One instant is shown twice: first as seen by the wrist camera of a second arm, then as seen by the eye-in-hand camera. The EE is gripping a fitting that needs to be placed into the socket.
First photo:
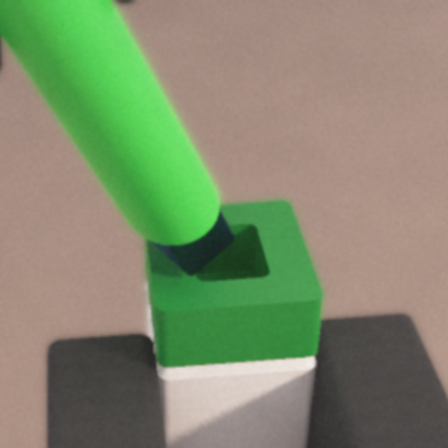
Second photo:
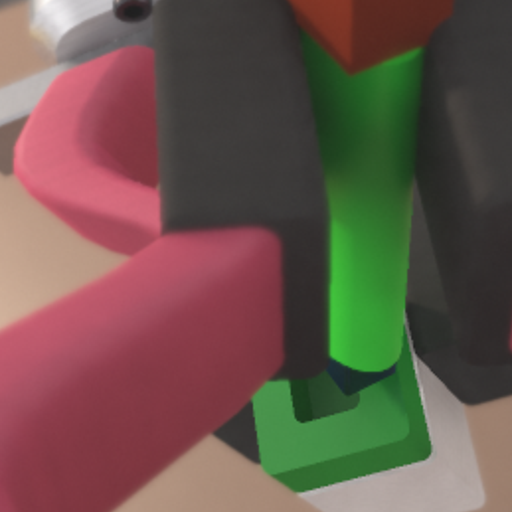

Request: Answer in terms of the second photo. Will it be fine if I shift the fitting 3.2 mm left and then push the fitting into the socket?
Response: No. Tilt the fitting's back end 23° left and 14° down in the image, pivoting on its tip. Roll it 25° clockwise, as seen from its back end. Then make that move, and push it straight in.
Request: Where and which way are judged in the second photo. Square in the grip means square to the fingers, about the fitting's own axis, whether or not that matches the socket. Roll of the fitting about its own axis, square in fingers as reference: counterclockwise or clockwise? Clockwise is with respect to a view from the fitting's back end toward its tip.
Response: counterclockwise
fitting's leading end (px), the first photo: (191,238)
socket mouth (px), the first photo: (227,251)
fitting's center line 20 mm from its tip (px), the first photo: (85,67)
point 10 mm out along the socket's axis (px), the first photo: (230,147)
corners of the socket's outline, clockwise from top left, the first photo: (186,228), (255,222), (271,276), (197,282)
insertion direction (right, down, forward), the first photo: [0.08, 0.73, 0.67]
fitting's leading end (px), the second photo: (347,355)
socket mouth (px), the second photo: (320,370)
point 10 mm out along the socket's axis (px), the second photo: (275,330)
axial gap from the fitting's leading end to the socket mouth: 1.5 mm
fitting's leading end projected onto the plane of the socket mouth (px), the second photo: (353,361)
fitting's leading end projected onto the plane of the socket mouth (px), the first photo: (191,253)
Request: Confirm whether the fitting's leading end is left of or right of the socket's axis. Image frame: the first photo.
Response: left
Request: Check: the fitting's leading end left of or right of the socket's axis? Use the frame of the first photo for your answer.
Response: left
